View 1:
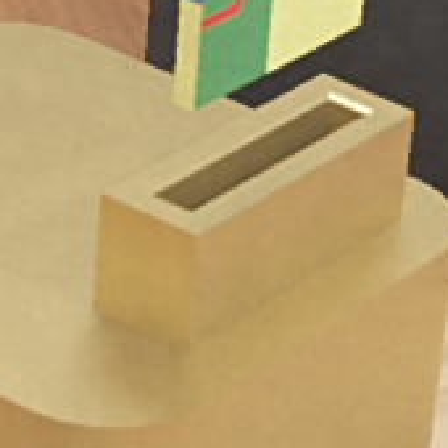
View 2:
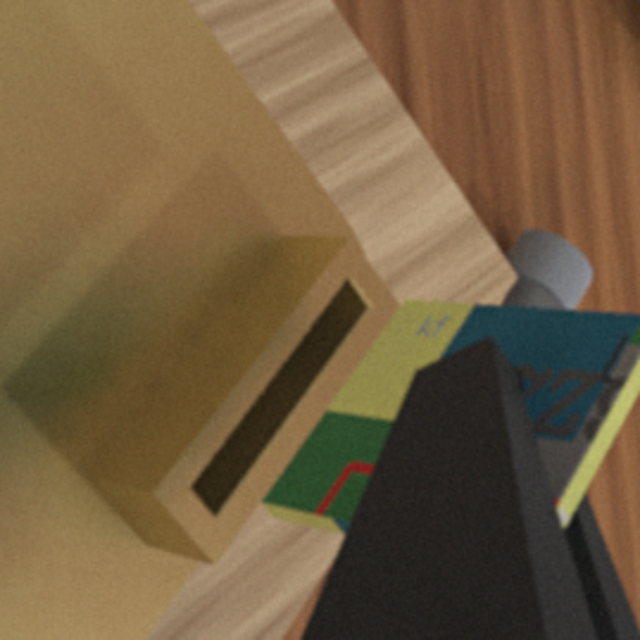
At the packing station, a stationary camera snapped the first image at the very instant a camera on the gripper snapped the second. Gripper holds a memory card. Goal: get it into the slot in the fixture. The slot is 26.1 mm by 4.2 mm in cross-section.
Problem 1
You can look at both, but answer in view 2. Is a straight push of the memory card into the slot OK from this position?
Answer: Yes. It's lined up and straight, so slide it straight in.
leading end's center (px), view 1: (269, 64)
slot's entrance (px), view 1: (263, 150)
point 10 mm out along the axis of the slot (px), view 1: (273, 48)
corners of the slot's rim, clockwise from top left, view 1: (150, 192), (330, 95), (368, 111), (190, 210)
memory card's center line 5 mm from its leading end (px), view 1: (273, 12)
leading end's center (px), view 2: (341, 402)
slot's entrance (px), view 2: (287, 391)
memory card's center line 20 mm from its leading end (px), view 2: (494, 424)
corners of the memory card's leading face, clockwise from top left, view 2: (403, 299), (414, 314), (272, 517), (259, 501)
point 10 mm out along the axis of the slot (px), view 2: (353, 400)
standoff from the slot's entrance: 9 mm
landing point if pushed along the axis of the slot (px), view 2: (284, 394)
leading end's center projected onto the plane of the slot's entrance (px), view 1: (260, 152)
